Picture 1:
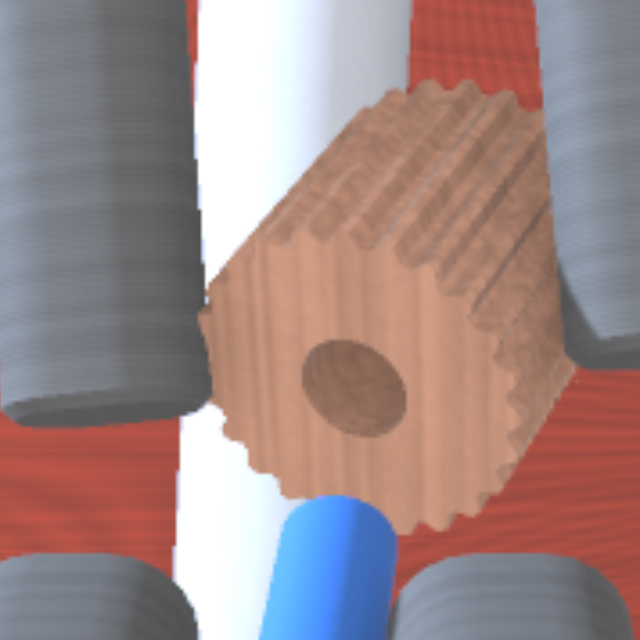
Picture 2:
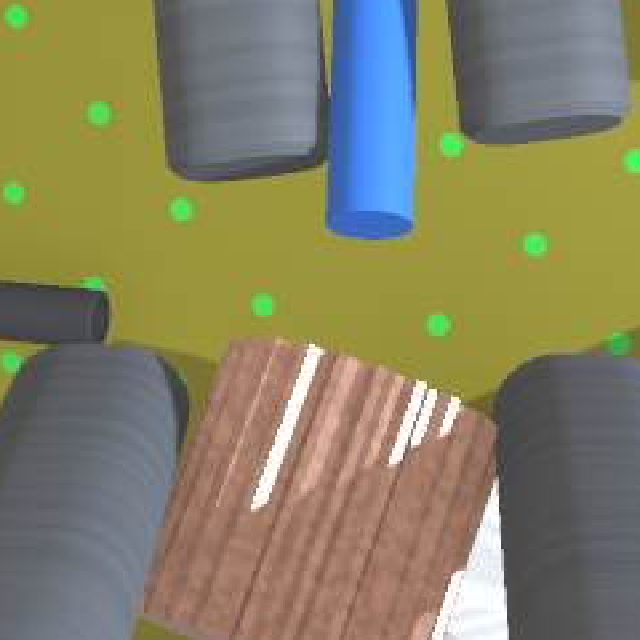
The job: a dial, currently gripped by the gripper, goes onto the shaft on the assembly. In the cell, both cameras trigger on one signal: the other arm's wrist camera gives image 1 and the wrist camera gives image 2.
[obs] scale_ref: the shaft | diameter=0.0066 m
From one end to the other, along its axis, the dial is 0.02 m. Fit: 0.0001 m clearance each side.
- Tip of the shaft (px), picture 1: [339, 544]
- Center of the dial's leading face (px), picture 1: [353, 388]
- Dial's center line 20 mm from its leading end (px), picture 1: [472, 228]
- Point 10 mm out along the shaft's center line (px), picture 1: [356, 443]
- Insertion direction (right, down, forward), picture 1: [-0.09, 0.58, -0.81]
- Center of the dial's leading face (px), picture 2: [367, 395]
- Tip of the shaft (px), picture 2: [369, 225]
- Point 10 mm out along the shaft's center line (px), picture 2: [365, 352]
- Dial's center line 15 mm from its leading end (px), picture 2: [297, 591]
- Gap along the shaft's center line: 13.6 mm
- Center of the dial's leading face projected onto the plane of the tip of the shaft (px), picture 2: [371, 218]
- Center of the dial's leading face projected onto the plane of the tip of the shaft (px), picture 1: [330, 522]
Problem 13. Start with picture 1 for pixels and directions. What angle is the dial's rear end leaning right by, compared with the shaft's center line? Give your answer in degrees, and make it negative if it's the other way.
17.2
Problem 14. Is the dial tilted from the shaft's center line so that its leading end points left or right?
Left
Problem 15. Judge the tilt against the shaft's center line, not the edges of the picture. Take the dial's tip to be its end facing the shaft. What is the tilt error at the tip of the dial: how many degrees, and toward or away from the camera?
4.7° away from the camera
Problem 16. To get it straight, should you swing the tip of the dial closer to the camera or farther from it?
closer
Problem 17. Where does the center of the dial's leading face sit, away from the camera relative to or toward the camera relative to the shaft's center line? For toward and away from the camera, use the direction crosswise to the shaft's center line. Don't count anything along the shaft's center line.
Toward
